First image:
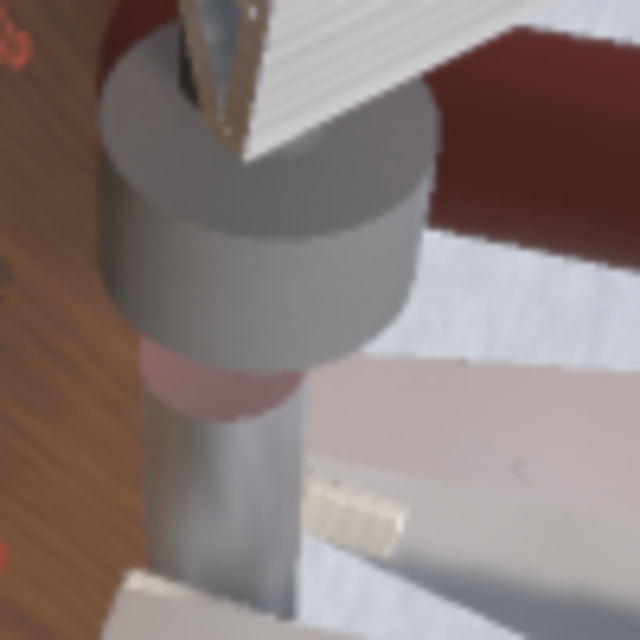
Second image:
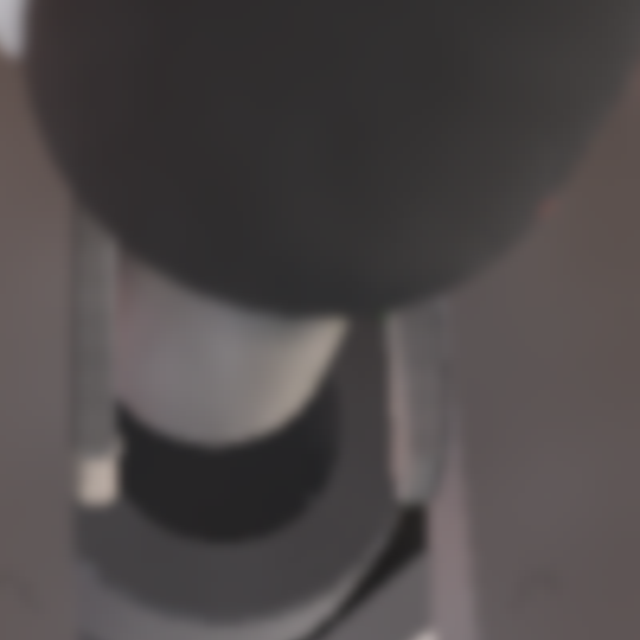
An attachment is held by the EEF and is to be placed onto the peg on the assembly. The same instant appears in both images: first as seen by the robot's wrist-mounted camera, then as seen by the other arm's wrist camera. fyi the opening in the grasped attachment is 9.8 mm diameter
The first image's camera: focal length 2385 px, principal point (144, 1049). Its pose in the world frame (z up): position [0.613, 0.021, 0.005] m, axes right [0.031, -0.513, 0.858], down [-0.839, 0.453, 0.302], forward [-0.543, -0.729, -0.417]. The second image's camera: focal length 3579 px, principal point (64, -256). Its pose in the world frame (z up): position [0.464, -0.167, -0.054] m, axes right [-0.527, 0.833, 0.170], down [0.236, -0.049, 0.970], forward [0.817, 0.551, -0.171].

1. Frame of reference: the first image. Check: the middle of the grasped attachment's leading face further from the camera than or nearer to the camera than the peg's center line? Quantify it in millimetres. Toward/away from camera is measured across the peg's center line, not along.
nearer, 1.4 mm
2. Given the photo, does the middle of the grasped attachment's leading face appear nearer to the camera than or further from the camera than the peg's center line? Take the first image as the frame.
nearer
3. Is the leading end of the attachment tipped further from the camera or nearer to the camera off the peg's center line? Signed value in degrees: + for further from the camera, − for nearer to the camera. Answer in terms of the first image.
-2
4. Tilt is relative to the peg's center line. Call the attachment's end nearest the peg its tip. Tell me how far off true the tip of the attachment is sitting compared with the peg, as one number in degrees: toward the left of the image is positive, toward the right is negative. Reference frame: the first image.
3°
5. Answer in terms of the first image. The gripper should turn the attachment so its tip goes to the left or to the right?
So the tip goes to the right.
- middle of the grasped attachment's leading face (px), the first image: (255, 259)
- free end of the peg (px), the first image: (224, 356)
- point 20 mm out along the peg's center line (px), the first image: (226, 42)
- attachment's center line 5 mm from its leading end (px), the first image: (263, 179)
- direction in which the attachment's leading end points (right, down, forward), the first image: [-0.04, 0.49, 0.87]
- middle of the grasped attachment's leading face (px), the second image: (218, 419)
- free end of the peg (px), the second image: (211, 322)
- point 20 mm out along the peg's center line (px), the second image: (172, 434)
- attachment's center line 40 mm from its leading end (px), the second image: (112, 630)
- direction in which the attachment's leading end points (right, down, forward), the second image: [0.09, -0.43, -0.90]
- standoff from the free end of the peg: 8.2 mm
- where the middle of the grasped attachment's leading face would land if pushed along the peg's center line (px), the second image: (237, 372)
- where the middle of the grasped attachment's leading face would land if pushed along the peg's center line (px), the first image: (253, 376)
